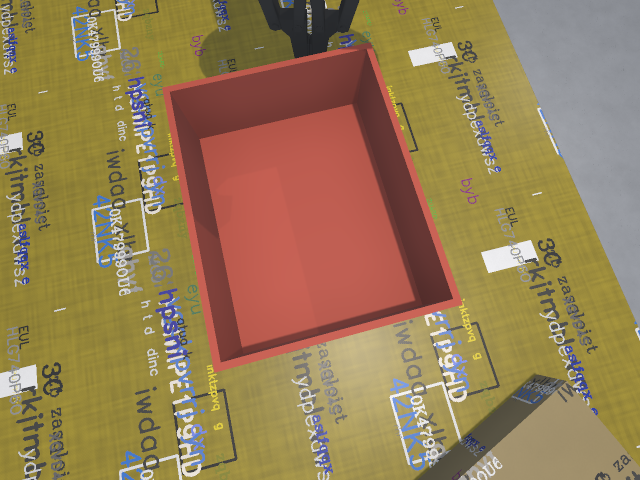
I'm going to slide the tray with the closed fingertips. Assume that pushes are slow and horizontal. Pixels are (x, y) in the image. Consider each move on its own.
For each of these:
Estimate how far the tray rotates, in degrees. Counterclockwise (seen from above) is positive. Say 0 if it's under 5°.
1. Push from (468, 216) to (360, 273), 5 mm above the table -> -30
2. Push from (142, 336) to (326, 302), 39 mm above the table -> 34
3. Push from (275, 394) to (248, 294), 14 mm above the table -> -18
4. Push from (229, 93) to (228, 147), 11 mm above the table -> 7
